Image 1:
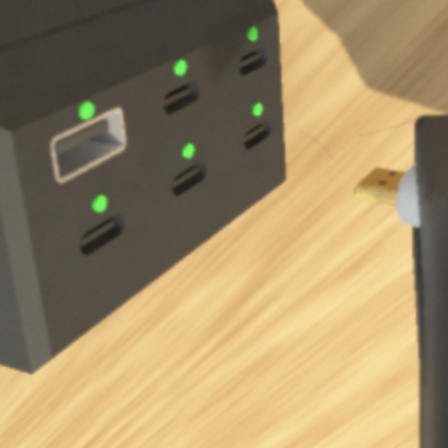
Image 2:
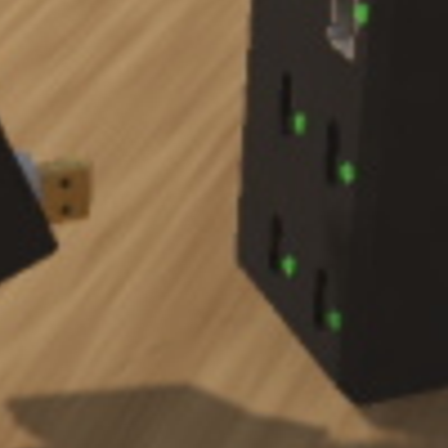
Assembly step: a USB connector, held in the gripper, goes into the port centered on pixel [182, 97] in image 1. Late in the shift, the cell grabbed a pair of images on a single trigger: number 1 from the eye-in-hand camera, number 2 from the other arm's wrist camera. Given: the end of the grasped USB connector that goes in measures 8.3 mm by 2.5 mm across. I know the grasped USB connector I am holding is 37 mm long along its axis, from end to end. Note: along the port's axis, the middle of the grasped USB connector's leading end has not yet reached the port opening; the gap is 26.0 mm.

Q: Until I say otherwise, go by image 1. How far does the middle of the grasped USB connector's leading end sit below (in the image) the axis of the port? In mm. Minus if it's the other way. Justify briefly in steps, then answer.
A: Leading end at (365, 182), port at (182, 97)
Gap along the axis ≈ 26.0 mm
Pushed straight in, it lands at (210, 155)
Its miss has a component of 53.4 px down in the image
Scale that way ≈ 6.78 px/mm
Offset = 53.4 / 6.78 = 7.9 mm
So: +7.9

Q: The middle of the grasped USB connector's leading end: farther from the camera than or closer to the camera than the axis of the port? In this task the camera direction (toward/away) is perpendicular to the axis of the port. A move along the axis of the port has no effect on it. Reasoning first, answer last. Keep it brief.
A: Image 1: leading end at (365, 182), port at (182, 97)
Image 2: leading end at (88, 186), port at (332, 154)
Let g be the gap along the axis, d the offset away from image 1's camera, and s the offset downward in image 1
s ≈ 7.9 mm
In image 1 it looks 26.8 mm out along the axis: 0.83 g + 0.56 d - 0.02 s = 26.8
In image 2 it looks -1.1 mm across the axis (down is positive): 0.56 d - 0.83 s = -1.1
Solving: g = 25.9 mm, d = 9.7 mm
So: farther

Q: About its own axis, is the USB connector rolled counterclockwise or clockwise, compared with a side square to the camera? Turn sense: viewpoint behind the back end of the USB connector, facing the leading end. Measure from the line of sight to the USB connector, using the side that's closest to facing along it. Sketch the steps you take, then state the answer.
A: Across its leading end, its midline runs from (365, 174) to (365, 190)
Square to the camera, that would run from (367, 174) to (364, 191)
So it's rolled about 25° counterclockwise
So: counterclockwise

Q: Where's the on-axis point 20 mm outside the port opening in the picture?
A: (307, 115)

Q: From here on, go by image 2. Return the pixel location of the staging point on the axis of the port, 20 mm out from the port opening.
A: (173, 181)

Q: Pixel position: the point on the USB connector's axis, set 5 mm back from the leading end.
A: (47, 193)

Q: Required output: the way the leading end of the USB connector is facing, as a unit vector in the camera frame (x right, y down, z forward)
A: [0.94, -0.13, 0.32]

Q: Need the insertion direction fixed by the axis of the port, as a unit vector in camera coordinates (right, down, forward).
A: [0.94, -0.13, 0.32]

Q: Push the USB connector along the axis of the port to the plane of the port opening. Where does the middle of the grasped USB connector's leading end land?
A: (288, 153)

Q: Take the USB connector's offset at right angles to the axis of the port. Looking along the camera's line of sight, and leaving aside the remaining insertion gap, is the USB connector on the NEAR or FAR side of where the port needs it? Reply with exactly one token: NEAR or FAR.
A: FAR

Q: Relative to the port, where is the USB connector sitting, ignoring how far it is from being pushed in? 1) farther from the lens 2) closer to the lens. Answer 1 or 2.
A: 1
